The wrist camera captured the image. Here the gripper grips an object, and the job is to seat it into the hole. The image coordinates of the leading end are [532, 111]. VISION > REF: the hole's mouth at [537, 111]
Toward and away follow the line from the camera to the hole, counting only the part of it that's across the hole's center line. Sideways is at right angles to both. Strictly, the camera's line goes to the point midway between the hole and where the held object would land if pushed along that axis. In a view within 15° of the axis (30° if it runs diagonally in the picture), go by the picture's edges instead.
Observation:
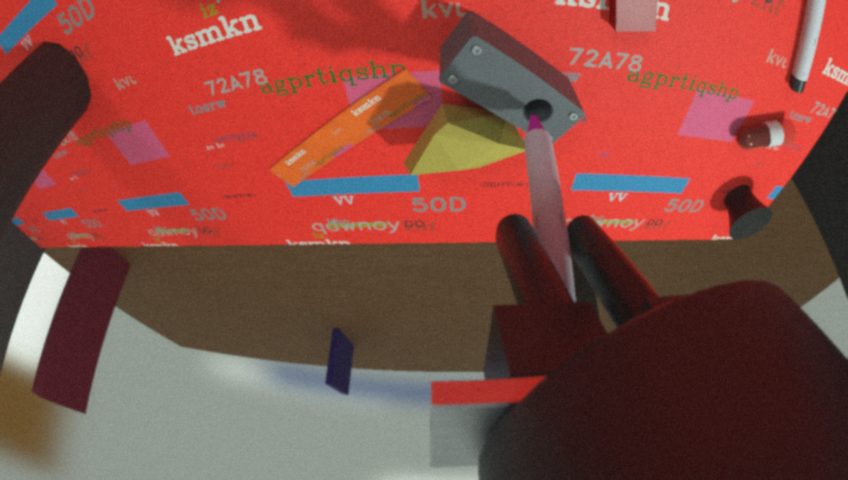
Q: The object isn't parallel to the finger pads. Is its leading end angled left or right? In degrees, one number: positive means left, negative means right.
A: -6
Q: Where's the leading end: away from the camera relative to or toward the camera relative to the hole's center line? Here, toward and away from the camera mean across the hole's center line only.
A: toward
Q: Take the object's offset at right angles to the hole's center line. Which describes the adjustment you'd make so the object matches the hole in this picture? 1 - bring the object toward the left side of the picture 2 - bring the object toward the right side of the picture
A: 2
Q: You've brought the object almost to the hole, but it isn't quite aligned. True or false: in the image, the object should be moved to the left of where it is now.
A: False
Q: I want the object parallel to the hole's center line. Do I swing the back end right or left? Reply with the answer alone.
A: right
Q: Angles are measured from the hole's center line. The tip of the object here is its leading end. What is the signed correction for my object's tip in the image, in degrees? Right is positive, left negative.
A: -3°
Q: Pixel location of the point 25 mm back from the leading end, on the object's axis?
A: [538, 142]
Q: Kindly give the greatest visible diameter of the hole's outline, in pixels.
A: 29
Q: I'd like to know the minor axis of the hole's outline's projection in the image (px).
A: 23
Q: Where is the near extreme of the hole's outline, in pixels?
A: [534, 100]
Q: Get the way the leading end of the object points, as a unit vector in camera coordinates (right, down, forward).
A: [0.11, -0.83, 0.54]
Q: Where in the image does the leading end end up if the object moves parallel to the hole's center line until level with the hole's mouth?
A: [531, 109]
